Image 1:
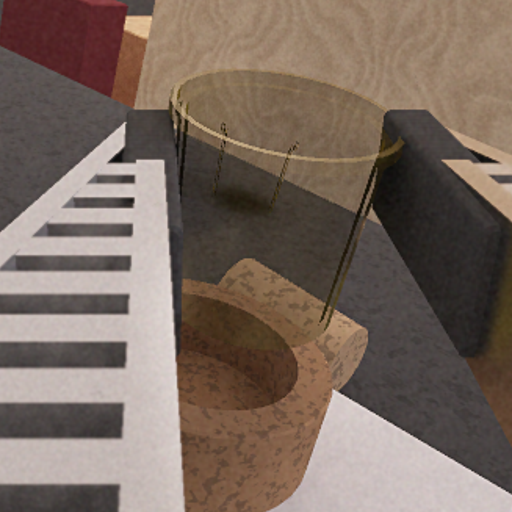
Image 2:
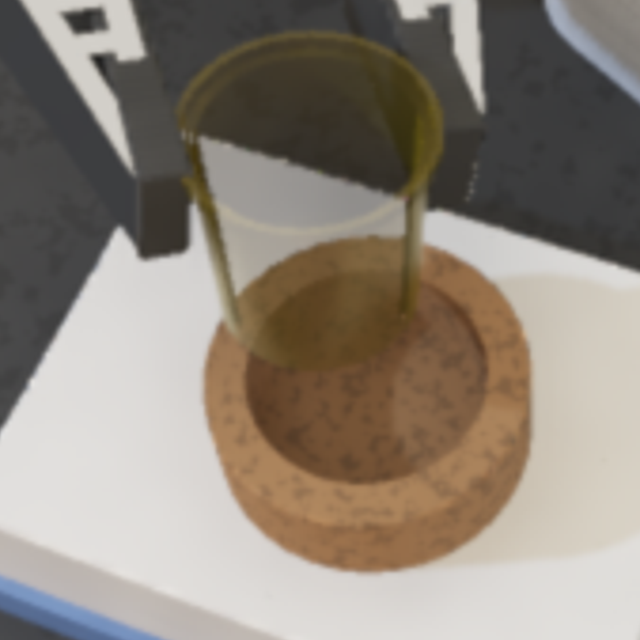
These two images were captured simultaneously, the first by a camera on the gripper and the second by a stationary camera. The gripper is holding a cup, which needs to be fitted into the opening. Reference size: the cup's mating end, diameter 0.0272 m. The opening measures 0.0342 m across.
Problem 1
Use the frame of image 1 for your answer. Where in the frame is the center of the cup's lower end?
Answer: (246, 294)

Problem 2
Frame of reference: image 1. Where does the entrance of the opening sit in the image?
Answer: (202, 345)

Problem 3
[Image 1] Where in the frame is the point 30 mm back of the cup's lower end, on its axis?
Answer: (284, 122)

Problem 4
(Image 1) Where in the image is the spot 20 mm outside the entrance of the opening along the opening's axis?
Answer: (228, 244)

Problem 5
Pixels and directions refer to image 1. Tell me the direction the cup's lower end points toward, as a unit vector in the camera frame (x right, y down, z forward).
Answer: [-0.12, 0.88, 0.45]

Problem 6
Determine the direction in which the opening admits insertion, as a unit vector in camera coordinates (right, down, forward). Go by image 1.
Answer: [-0.19, 0.91, 0.37]

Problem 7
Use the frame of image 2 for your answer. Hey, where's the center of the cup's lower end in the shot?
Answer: (319, 288)

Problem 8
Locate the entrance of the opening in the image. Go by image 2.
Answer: (366, 373)

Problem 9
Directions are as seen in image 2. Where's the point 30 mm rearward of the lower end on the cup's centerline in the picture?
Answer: (307, 139)

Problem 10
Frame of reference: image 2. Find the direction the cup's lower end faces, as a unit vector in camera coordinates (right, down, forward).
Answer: [0.03, 0.60, 0.80]

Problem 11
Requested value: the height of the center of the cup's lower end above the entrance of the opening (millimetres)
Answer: 14.9 mm

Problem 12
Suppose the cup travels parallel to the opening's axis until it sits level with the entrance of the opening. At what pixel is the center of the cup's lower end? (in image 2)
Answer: (329, 342)

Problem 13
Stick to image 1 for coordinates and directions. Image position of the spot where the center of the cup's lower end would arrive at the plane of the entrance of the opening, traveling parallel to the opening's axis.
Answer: (225, 370)

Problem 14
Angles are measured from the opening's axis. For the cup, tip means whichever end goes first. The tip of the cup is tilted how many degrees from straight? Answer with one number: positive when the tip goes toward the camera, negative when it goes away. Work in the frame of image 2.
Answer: +5.8°

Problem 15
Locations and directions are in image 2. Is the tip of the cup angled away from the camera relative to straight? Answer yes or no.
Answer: no

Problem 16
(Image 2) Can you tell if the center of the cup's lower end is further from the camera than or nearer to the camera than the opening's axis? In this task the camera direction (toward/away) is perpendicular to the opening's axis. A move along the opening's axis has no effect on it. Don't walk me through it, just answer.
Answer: further

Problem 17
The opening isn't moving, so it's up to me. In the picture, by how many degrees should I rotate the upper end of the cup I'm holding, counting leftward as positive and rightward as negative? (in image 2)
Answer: 3.6°

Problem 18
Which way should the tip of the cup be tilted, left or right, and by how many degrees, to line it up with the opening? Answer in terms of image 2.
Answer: Right, 3.6 degrees

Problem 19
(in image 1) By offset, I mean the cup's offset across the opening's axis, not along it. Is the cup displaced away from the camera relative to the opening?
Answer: No

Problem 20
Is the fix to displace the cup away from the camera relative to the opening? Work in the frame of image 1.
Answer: Yes
